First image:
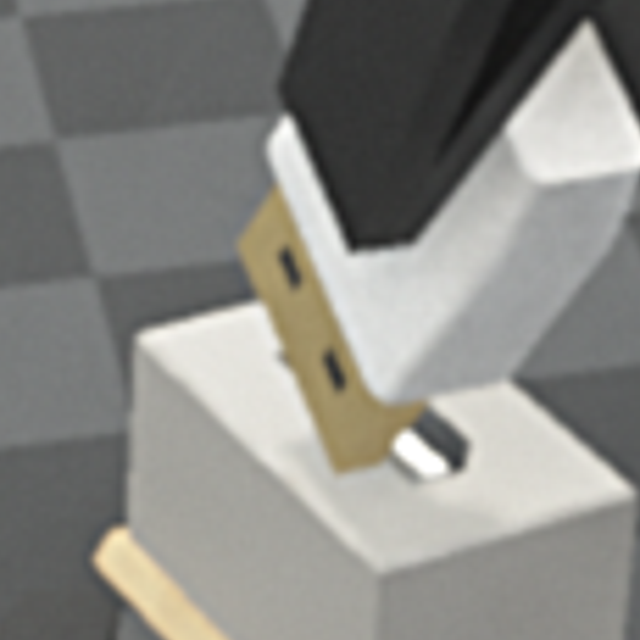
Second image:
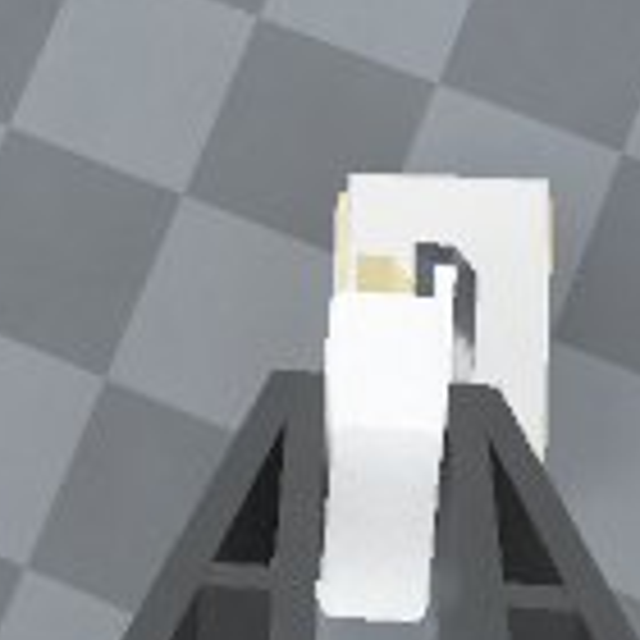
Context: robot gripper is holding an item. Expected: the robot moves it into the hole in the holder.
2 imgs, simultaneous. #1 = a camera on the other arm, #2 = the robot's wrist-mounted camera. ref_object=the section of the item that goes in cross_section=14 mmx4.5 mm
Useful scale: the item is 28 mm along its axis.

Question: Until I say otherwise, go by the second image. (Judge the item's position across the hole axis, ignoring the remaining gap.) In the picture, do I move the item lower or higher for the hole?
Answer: Move it higher in the picture.
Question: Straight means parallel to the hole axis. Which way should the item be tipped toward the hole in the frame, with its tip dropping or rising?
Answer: dropping
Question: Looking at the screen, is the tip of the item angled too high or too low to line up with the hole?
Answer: Too high
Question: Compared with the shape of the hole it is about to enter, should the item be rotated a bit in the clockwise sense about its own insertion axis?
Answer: No
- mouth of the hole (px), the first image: (381, 407)
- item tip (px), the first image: (320, 354)
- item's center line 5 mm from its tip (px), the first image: (355, 305)
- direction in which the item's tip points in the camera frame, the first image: [-0.40, 0.56, 0.73]
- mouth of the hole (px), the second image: (443, 336)
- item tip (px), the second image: (379, 339)
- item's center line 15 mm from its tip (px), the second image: (379, 429)
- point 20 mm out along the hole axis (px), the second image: (441, 303)
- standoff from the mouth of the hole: 5.3 mm
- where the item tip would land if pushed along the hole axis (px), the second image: (381, 347)
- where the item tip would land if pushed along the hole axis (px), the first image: (314, 439)
